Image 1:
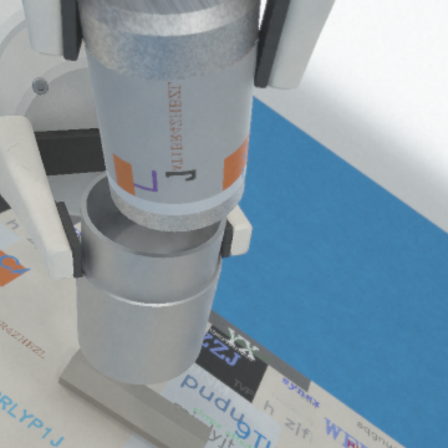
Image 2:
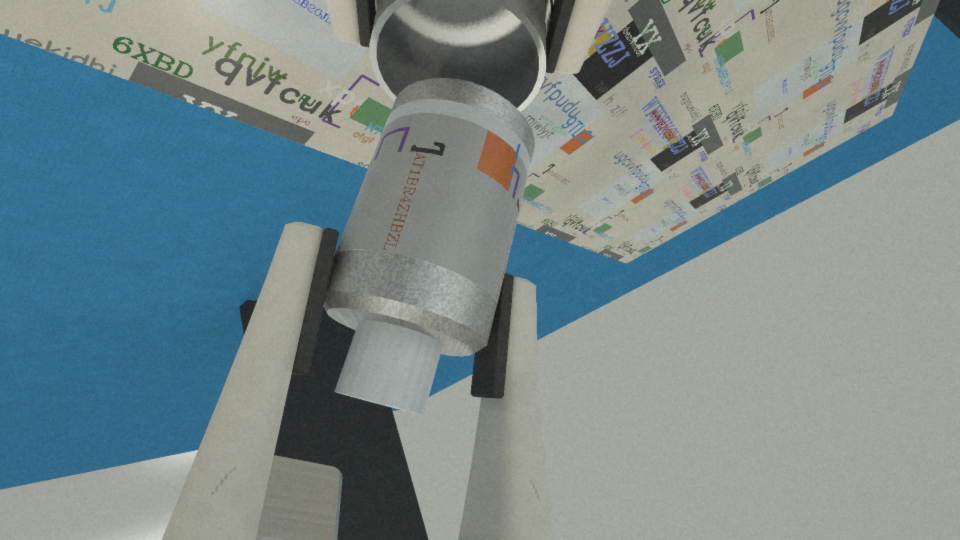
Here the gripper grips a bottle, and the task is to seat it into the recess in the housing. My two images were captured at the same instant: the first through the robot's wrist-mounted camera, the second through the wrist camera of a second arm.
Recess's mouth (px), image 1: x=154, y=207
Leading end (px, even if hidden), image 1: x=177, y=188
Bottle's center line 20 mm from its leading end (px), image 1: x=174, y=111
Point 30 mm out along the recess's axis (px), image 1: x=167, y=89
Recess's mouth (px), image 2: x=458, y=69
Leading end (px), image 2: x=465, y=126
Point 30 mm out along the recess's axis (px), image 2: x=445, y=193
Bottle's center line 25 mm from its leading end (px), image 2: x=433, y=231
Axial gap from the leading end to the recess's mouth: 9.5 mm
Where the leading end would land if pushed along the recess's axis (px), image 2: x=468, y=91
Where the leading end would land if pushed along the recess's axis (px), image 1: x=172, y=221

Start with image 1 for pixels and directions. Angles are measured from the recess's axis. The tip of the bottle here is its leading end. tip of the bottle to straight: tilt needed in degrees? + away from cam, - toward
-7.3°

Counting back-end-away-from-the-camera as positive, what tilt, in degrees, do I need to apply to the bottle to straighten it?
7.3 degrees

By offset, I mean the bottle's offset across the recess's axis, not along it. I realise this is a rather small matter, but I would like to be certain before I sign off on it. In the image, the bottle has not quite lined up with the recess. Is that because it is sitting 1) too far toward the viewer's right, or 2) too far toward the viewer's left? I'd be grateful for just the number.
1

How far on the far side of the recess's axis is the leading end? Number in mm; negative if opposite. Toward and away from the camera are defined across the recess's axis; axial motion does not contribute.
-4.3

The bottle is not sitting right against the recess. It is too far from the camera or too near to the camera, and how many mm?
Too near to the camera, by 4.3 mm.

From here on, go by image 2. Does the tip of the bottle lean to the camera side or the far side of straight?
It leans to the camera side, by 3.6°.

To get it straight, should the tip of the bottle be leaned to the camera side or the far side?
Lean it 3.6° to the far side.

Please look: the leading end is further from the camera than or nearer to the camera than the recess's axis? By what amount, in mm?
5.8 mm further
